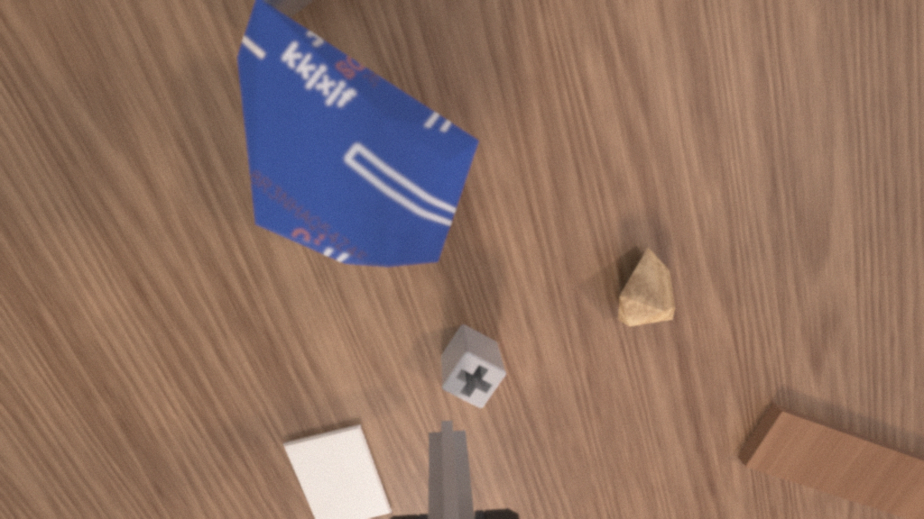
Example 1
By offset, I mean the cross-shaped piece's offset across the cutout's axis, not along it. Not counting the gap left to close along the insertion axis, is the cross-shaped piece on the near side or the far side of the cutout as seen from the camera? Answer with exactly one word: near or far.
far

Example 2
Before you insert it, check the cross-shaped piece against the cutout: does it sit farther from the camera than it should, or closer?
Farther

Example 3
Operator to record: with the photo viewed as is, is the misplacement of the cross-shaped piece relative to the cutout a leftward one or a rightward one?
Leftward

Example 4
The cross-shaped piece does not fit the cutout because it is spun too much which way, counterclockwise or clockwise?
counterclockwise

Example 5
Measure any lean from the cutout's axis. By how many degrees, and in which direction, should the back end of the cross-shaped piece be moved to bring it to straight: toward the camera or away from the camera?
2°, toward the camera

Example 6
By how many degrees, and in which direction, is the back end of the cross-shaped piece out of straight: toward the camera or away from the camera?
2°, away from the camera

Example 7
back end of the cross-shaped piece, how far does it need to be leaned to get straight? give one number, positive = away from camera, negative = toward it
-2°
